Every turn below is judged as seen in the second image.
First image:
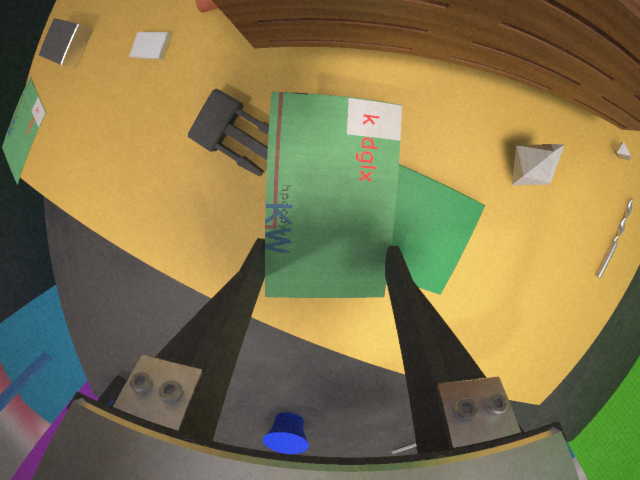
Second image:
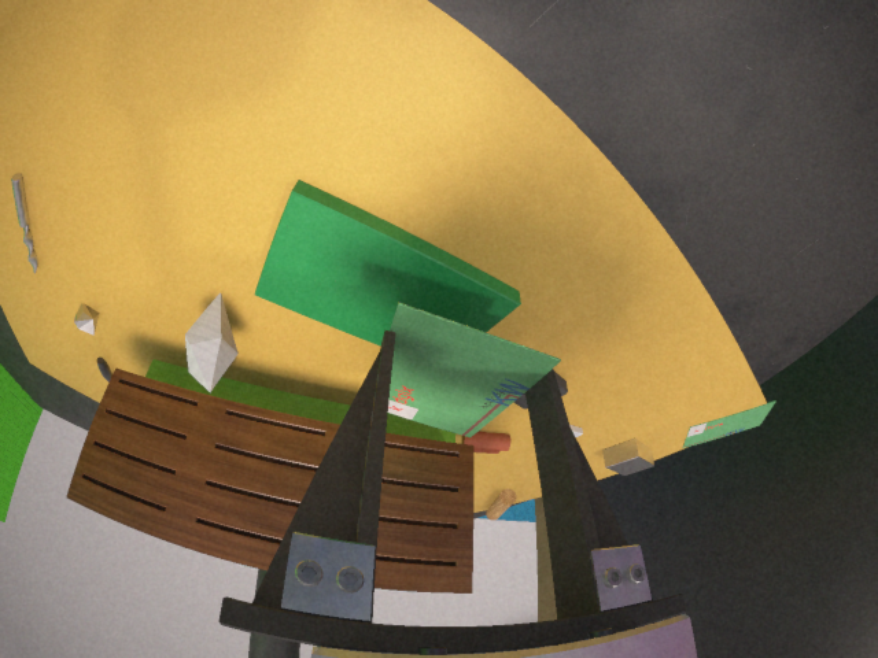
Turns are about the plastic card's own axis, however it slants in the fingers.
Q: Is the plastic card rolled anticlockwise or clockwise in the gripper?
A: Clockwise
